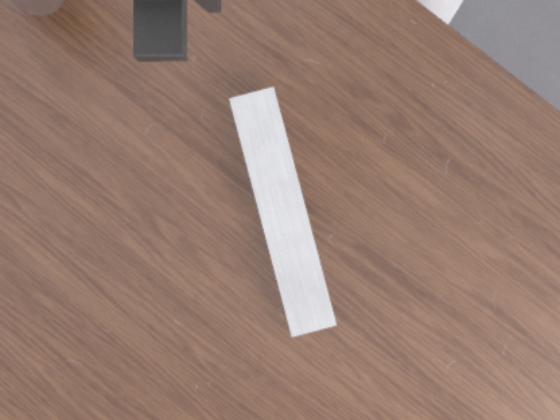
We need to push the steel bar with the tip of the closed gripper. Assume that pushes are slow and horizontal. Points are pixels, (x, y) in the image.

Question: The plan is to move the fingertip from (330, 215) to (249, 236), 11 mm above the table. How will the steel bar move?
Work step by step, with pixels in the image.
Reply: In the image, it goes mostly left.
The center of mass is at (283, 212).
The push's line passes below the center of mass.
Pushing left, below the center of mass, turns it clockwise.
Answer: It slides, and turns clockwise by about 30° (seen from above).
